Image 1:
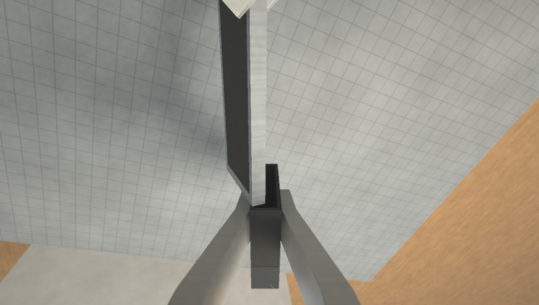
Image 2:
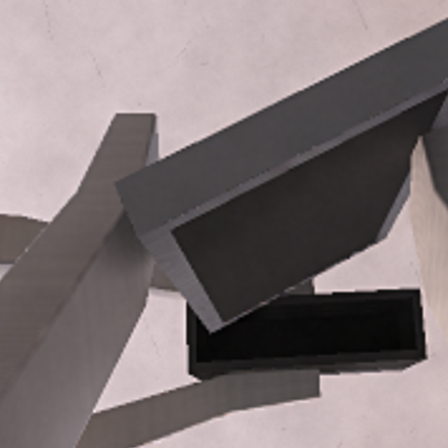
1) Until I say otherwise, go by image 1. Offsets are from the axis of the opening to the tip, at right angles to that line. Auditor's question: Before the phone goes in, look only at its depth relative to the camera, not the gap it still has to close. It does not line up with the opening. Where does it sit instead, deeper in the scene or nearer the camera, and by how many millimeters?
Nearer the camera, 1.6 mm
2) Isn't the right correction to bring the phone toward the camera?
No
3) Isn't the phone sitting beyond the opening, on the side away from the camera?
No
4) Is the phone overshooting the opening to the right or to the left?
left
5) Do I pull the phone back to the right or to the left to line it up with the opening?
right
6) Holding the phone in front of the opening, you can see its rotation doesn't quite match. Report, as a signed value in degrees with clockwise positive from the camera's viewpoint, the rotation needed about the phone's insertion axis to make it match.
+24 degrees
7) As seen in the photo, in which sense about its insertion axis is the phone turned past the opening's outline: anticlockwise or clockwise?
anticlockwise
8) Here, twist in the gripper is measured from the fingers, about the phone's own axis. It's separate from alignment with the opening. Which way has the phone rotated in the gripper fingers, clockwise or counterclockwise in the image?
Counterclockwise
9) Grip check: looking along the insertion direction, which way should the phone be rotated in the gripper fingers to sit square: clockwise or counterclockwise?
Clockwise
